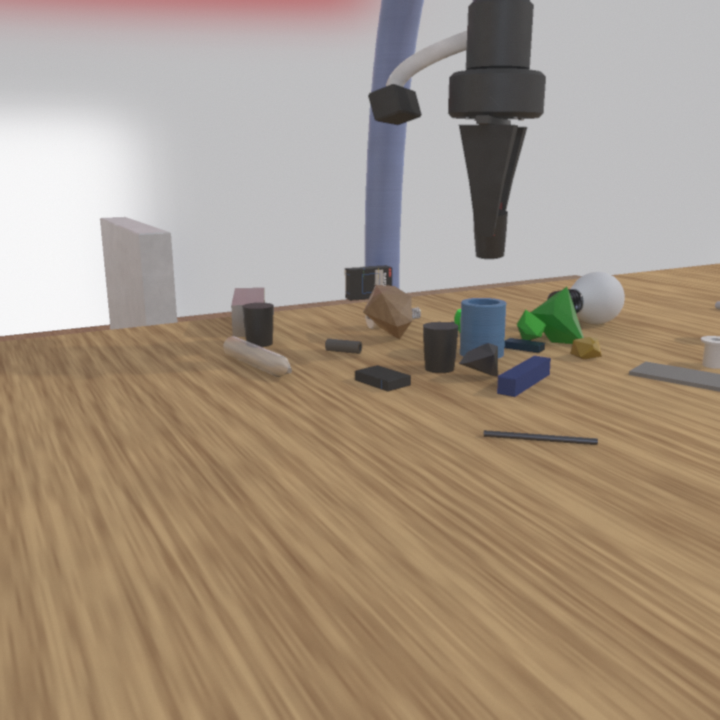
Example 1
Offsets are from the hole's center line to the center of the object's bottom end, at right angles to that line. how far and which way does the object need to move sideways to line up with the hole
3.7 mm left

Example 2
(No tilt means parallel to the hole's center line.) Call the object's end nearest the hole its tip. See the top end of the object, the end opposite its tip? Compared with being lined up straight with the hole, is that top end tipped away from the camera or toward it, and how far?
Toward the camera, 9 degrees.

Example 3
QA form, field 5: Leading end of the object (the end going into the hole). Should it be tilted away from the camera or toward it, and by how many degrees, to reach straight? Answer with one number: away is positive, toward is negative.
-9°

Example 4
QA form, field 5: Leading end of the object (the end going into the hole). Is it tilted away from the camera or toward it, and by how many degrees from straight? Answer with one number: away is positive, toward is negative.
9°
